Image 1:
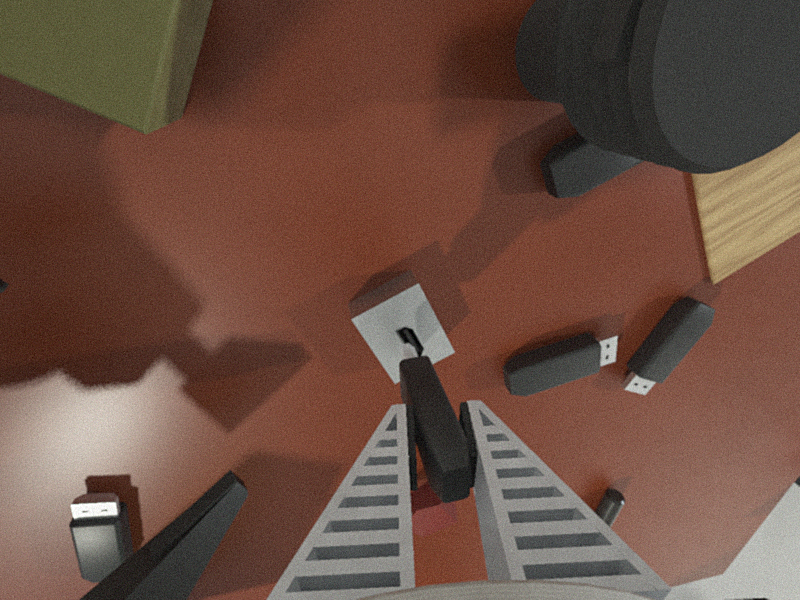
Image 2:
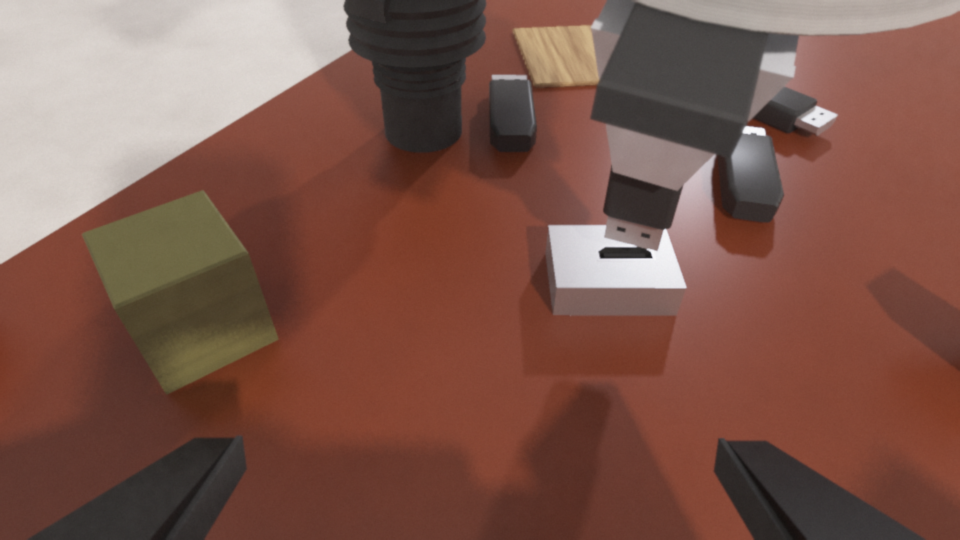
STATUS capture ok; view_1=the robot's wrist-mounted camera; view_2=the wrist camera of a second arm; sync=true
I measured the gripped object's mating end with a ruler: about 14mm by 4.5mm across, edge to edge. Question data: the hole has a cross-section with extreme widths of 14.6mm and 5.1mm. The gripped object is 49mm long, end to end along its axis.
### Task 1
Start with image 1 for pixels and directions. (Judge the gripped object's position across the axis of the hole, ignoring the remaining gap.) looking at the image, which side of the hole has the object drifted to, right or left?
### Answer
left

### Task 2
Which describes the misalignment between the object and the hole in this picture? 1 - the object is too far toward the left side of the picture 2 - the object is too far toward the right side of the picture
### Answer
1

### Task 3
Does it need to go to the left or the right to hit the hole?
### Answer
right

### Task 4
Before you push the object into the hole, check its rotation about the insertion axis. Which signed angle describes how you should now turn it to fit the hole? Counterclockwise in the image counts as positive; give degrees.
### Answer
+22°

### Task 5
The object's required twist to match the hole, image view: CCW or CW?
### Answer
CCW

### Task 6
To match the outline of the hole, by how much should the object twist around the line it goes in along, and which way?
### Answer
Anticlockwise, 22°.
